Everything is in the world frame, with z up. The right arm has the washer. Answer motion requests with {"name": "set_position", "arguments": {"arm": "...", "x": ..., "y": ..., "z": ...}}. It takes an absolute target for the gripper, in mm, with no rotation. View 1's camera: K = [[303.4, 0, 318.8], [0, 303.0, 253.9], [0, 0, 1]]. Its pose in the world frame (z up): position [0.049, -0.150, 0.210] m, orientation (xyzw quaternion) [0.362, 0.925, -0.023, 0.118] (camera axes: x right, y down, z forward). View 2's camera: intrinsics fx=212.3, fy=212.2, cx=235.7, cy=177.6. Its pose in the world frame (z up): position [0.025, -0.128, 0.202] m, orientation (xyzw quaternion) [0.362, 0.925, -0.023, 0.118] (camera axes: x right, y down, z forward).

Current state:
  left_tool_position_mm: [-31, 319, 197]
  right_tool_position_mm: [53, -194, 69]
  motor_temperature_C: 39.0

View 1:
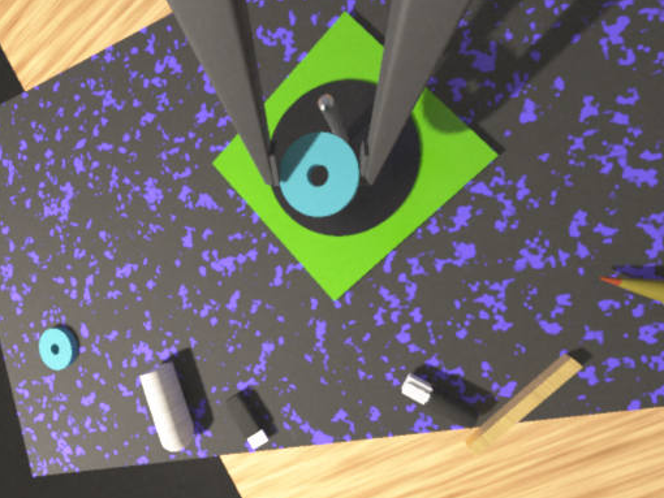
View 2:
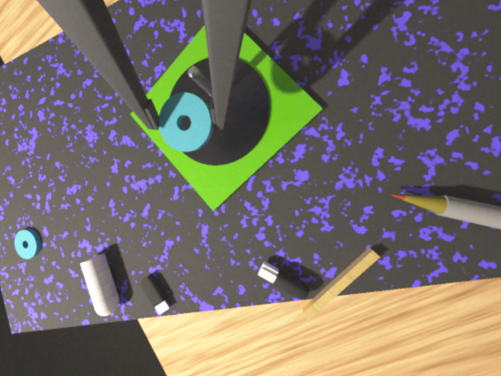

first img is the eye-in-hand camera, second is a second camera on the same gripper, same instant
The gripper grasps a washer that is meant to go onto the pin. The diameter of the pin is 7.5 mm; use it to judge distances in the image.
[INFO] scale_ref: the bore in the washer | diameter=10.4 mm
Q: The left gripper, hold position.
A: {"name": "set_position", "arguments": {"arm": "left", "x": -31, "y": 319, "z": 197}}
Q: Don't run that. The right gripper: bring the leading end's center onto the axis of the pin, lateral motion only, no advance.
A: {"name": "set_position", "arguments": {"arm": "right", "x": 27, "y": -220, "z": 69}}
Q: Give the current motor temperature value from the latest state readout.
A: 39.0 C
